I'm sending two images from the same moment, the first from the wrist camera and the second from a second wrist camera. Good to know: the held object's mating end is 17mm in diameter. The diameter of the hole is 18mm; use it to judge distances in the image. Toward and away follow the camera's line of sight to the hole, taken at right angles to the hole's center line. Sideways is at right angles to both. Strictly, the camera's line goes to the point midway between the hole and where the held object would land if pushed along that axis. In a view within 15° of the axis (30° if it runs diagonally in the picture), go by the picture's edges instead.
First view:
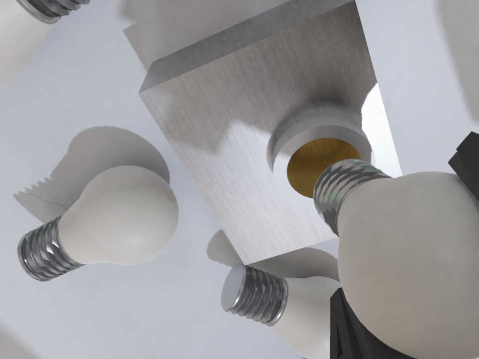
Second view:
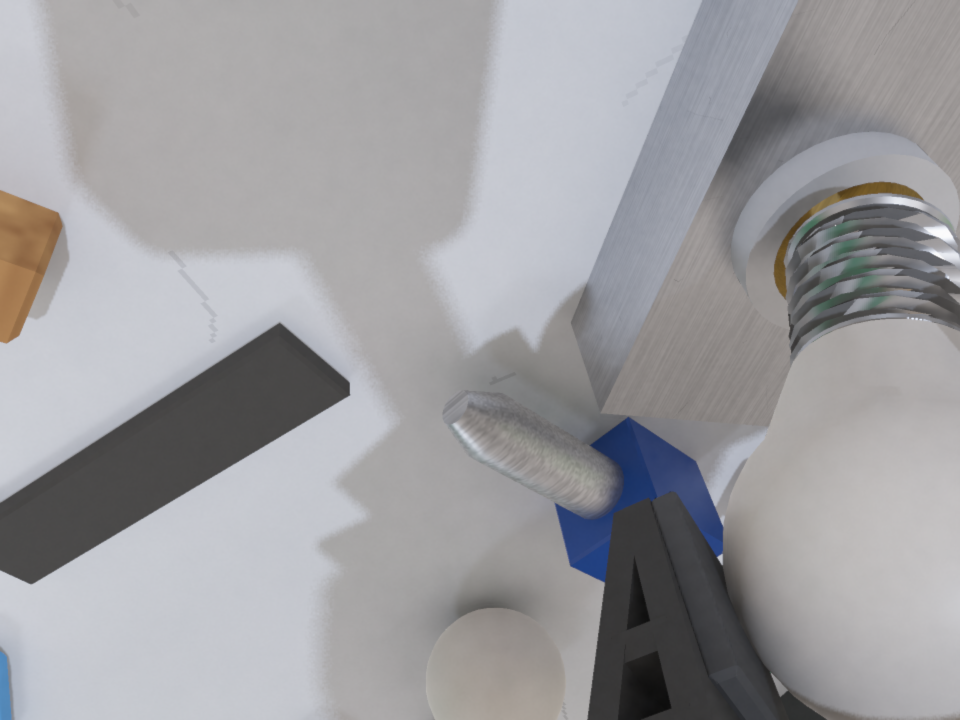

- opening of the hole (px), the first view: [323, 170]
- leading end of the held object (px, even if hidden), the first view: [346, 192]
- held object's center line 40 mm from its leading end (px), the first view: [449, 278]
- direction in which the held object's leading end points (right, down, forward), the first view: [-0.14, -0.29, 0.95]
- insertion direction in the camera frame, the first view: [0.00, -0.59, 0.81]
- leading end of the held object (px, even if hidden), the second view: [868, 250]
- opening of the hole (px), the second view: [851, 250]
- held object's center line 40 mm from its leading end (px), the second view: [912, 613]
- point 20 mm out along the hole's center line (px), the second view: [942, 370]
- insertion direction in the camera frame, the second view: [-0.14, -0.68, 0.72]
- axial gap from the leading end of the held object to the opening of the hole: 6 mm
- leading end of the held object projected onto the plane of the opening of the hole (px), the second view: [844, 218]
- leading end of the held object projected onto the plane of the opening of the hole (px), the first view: [341, 177]
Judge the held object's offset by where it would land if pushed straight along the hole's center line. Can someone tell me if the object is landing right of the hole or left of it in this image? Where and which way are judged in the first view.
It's landing right of it.
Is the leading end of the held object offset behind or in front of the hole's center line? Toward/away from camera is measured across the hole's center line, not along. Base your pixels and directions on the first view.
behind
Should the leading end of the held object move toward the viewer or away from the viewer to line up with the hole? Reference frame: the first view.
toward
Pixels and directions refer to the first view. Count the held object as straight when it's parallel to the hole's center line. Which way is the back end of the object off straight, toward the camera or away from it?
Toward the camera, by 15°.
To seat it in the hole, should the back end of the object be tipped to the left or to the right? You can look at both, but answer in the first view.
left
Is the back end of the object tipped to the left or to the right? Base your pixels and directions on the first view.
right
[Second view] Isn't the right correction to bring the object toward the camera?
No
